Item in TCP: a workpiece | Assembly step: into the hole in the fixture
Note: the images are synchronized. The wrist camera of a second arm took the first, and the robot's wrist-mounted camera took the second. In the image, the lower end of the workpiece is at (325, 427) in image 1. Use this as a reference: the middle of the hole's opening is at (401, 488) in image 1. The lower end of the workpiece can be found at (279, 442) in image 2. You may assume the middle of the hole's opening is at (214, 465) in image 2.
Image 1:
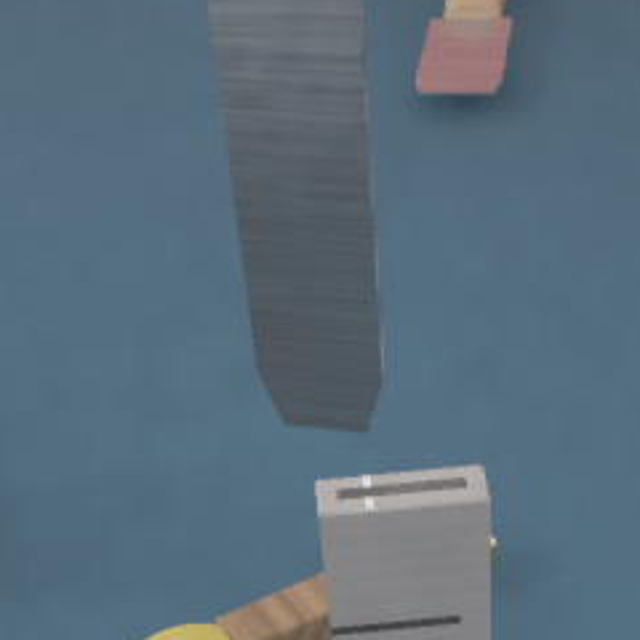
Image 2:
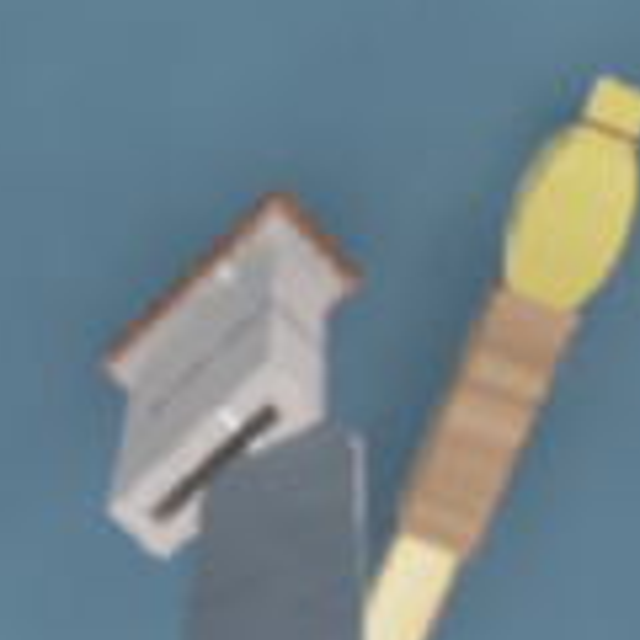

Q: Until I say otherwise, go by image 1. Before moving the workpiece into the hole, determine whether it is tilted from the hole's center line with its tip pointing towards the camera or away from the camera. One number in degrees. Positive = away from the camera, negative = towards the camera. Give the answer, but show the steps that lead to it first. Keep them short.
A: If it were straight, the workpiece would be seen about 55° from end-on
It's seen about 55° from end-on
Its rear end leans 55 - 55 = 0°
=> 0
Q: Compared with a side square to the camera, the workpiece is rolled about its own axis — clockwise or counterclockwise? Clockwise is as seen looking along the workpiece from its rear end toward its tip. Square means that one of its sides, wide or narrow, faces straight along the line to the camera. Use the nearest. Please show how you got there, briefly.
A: Across its tip, its midline runs from (285, 424) to (367, 432)
Square to the camera, that would run from (283, 432) to (368, 423)
So it's rolled about 19° clockwise
=> clockwise
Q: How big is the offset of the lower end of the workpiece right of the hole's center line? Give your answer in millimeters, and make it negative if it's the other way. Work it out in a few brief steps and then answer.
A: Tip at (325, 427), hole at (401, 488)
Gap along the axis ≈ 10.7 mm
Pushed straight in, it lands at (332, 494)
Its miss has a component of 69.4 px left
Scale that way ≈ 7.43 px/mm
Offset = 69.4 / 7.43 = 9.3 mm
=> -9.3
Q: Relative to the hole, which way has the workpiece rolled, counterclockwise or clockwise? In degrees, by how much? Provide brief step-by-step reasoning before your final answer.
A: Across its tip, its midline runs from (285, 424) to (367, 432)
Matched to the hole, that would run from (283, 432) to (368, 423)
So it's rolled about 19° clockwise
=> clockwise, 19 degrees
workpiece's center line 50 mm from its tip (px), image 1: (286, 25)
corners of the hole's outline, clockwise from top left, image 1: (336, 489), (465, 477), (467, 487), (337, 500)
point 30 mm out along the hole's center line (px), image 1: (390, 285)
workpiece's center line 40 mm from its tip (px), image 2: (273, 609)
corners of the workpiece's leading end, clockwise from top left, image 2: (227, 462), (330, 416), (333, 422), (230, 467)
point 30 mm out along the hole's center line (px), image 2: (202, 581)
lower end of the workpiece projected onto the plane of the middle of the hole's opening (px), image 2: (281, 405)
